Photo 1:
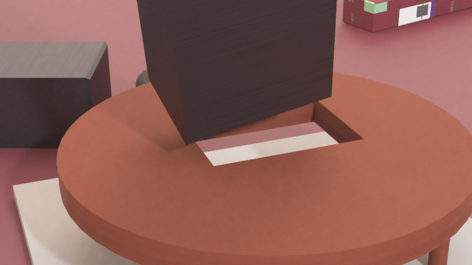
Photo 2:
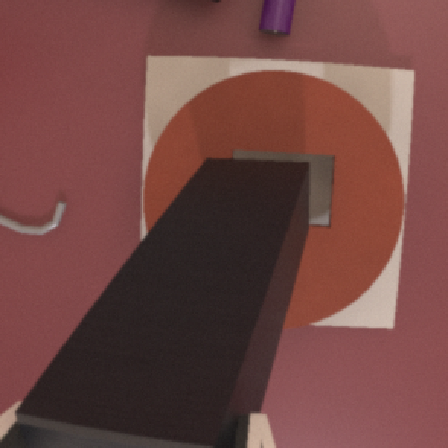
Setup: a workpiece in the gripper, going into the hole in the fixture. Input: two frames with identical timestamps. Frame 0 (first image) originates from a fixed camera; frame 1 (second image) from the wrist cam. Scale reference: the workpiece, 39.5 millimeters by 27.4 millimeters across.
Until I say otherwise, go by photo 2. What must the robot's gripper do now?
Tilt the workpiece's back end 9.2° right and 16.5° up in the image, pivoting on its tip. Twist it 2.6° clockwise, as seen from its back end. Shift the workpiece 0.88 cm right. Then slide it straight in.
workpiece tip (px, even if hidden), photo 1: (238, 91)
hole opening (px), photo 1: (268, 129)
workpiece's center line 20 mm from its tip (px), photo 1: (235, 28)
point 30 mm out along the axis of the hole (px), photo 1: (269, 22)
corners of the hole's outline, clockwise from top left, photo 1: (178, 120), (314, 98), (364, 139), (213, 166)
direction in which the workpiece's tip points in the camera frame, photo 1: [0.04, 0.72, 0.70]
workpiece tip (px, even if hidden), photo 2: (259, 192)
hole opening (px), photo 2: (281, 188)
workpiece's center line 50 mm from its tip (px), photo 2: (229, 253)
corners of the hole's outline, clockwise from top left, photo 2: (232, 149), (335, 155), (330, 227), (229, 222)
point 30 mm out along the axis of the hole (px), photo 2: (282, 197)
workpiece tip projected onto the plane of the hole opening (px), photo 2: (259, 188)
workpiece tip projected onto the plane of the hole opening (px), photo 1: (238, 135)
